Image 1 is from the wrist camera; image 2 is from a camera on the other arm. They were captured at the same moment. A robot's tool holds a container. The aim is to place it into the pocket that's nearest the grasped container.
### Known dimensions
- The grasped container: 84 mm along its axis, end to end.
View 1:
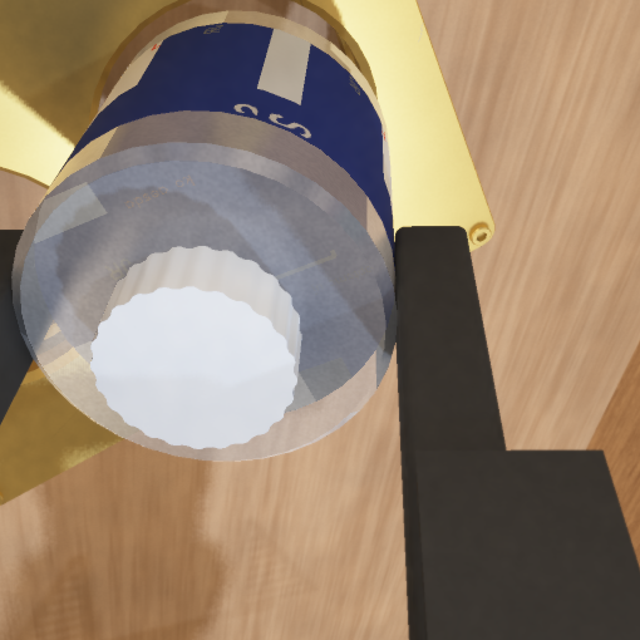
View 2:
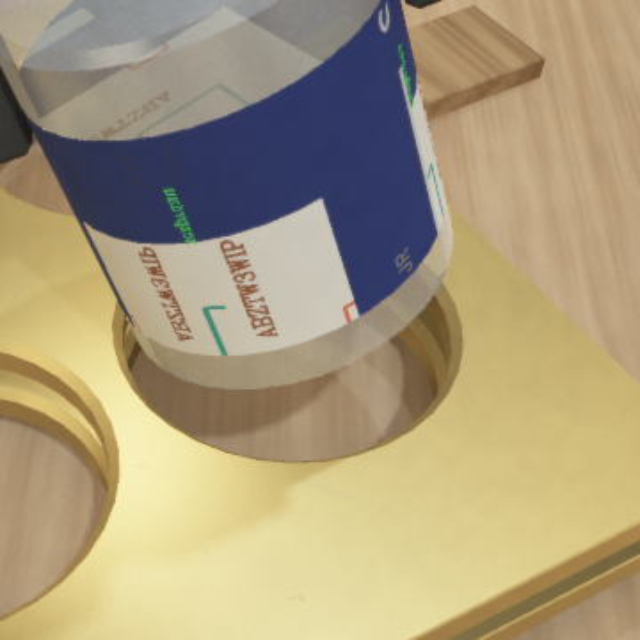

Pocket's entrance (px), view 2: (285, 324)
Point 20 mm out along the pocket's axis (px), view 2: (293, 252)
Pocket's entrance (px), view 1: (240, 136)
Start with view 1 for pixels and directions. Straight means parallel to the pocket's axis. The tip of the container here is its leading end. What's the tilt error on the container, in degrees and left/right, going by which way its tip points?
16° right
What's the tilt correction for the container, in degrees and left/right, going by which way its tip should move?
16° left
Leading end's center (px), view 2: (288, 275)
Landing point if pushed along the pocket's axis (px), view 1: (239, 128)
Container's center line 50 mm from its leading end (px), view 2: (210, 58)
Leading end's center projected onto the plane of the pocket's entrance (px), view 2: (284, 317)
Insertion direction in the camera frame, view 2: [0.03, 0.63, 0.78]
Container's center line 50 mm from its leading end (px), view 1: (222, 262)
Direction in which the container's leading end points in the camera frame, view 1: [0.00, -0.62, 0.79]
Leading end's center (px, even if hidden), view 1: (250, 153)
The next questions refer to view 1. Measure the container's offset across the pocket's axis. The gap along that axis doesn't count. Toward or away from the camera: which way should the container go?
Away from the camera
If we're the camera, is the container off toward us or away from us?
toward us
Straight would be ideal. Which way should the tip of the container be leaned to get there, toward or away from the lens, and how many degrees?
Toward the lens, 12°
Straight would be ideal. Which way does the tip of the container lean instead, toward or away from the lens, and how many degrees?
Away from the lens, 12°
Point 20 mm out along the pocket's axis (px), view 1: (259, 178)
